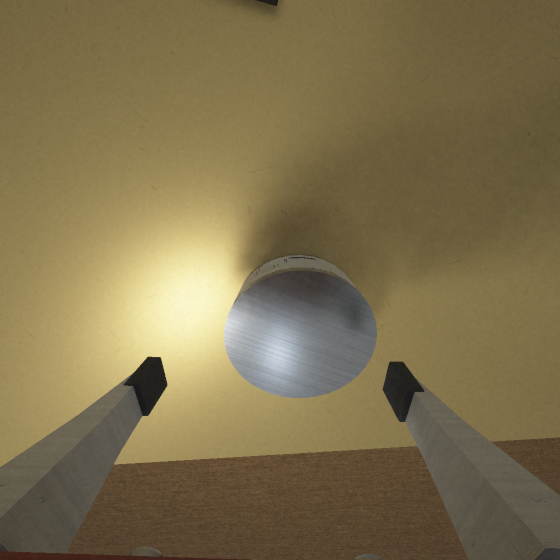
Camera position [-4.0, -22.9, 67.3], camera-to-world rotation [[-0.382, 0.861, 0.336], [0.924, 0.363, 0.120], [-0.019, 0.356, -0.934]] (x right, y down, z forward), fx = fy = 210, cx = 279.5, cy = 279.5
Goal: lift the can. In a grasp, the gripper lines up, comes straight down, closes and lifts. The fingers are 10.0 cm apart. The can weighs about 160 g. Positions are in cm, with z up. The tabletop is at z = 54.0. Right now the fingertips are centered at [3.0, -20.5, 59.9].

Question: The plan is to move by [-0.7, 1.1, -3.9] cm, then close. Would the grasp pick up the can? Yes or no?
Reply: Yes

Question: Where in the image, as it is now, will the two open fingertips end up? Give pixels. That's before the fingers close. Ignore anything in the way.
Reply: [218, 320] and [379, 323]

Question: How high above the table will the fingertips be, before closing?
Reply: 1.9 cm

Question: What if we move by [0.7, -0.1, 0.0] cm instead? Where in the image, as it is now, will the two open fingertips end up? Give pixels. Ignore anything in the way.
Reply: [160, 381] and [375, 385]

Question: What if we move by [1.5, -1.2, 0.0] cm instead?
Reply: [134, 386] and [345, 390]
